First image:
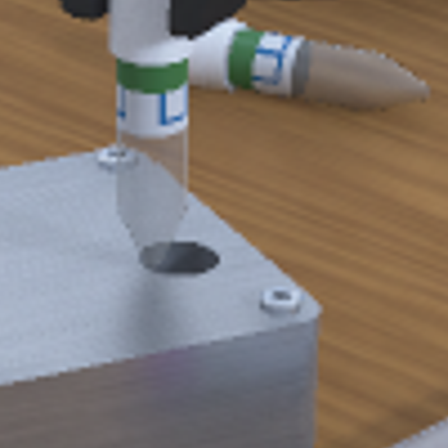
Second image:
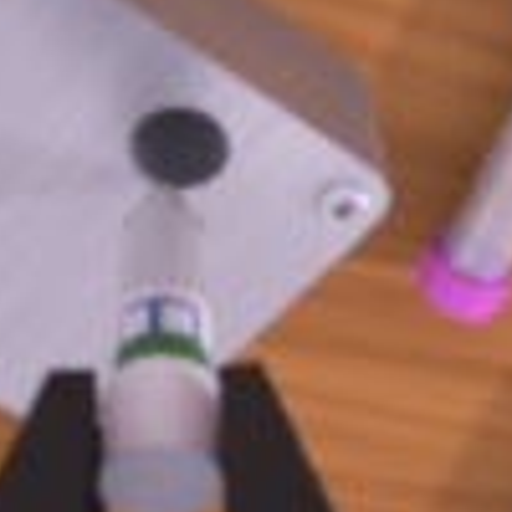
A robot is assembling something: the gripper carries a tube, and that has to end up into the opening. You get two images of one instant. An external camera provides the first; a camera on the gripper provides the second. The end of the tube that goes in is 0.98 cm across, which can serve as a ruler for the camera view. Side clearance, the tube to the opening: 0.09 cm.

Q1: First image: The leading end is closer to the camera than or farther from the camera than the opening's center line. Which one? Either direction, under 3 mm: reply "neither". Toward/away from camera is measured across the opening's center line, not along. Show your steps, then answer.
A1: The first image: leading end at (152, 262), opening at (178, 258)
The second image: leading end at (163, 188), opening at (179, 148)
Let g be the gap along the axis, d the offset away from the first image's camera, and s the offset to the right in the first image
s ≈ -3.8 mm
In the first image it looks -0.7 mm out along the axis: 0.9 g + 0.43 d = -0.7
In the second image it looks 4.6 mm out along the axis: 0.58 g - 0.74 d - 0.34 s = 4.6
Solving: g = 1.0 mm, d = -3.7 mm
Answer: Closer
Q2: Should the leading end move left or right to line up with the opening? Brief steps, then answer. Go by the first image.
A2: Leading end at (152, 262), opening at (178, 258)
Gap along the axis ≈ 1.0 mm
Pushed straight in, it lands at (151, 269)
Its miss has a component of 26.7 px left
Scale that way ≈ 7.07 px/mm
Offset = 26.7 / 7.07 = 3.8 mm
Answer: Right
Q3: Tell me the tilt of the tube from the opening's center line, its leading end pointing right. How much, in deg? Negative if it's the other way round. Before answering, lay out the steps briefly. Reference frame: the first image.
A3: Leading end at (152, 262)
30 mm back along its center line: (152, 69)
If it were straight, that would be at (157, 67)
The difference has a component of 4.6 px left
At about 7.23 px/mm, that's 4.6 / 7.23 = 0.6 mm
Its rear end leans asin(0.6 / 30) = 1° that way, so its leading end points right
Answer: 1
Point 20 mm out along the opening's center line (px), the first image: (182, 129)
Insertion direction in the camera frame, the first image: [-0.02, 0.91, 0.41]
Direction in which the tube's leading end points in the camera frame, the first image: [0.00, 0.90, 0.43]
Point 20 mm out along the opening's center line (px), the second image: (181, 260)
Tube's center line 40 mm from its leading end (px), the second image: (161, 446)
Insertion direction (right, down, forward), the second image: [-0.11, -0.68, 0.72]
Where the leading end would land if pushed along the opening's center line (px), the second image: (163, 183)
